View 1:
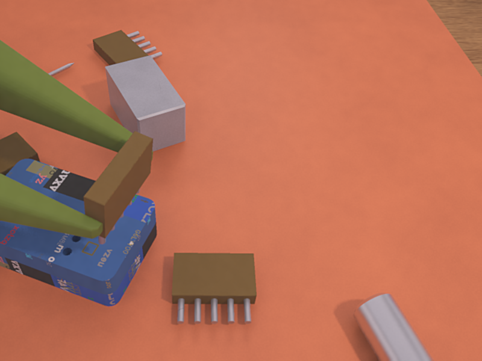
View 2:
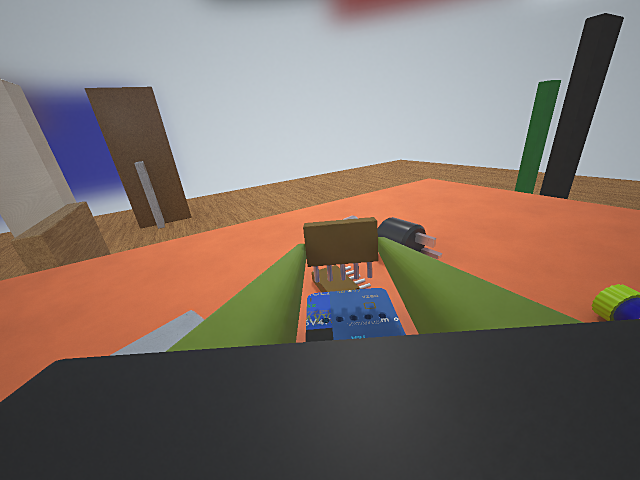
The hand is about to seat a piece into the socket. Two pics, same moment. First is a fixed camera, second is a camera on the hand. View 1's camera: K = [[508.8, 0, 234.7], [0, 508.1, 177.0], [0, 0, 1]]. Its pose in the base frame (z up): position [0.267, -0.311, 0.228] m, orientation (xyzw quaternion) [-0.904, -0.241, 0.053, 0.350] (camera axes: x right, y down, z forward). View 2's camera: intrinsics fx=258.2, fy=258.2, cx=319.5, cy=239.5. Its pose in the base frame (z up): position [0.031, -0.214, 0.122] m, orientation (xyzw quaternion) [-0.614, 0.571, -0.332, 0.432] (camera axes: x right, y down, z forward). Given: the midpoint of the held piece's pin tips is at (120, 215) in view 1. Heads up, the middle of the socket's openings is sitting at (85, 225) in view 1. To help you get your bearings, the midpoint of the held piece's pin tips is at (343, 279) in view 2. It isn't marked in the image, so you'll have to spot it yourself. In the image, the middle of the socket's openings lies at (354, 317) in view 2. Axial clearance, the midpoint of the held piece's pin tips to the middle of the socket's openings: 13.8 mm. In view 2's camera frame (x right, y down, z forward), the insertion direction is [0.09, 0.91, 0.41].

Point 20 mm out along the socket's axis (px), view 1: (78, 199)
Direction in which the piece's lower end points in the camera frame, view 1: [-0.18, 0.62, 0.76]
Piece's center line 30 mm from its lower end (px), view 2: (340, 231)
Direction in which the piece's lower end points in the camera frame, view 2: [0.09, 0.95, 0.30]
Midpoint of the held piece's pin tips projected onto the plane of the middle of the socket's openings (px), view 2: (344, 297)
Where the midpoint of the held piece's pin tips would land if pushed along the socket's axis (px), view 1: (122, 232)
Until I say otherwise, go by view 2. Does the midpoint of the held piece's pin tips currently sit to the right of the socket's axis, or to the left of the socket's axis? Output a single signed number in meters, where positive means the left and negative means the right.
0.0050
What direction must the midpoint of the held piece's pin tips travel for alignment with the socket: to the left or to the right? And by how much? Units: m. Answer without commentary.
Right, 0.0050 m
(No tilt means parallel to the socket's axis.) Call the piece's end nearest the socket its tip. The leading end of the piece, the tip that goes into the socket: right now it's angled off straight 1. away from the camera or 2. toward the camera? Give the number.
2
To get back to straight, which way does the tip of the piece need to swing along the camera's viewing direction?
Away from the camera
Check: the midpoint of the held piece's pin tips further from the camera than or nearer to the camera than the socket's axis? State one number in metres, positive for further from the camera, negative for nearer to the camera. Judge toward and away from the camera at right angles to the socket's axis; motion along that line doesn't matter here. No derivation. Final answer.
0.0183
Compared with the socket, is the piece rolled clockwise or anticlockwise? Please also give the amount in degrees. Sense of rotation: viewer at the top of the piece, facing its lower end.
Clockwise, 1°
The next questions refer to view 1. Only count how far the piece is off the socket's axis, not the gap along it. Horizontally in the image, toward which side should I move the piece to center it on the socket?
The left.
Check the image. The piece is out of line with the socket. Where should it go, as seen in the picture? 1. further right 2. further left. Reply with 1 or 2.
2
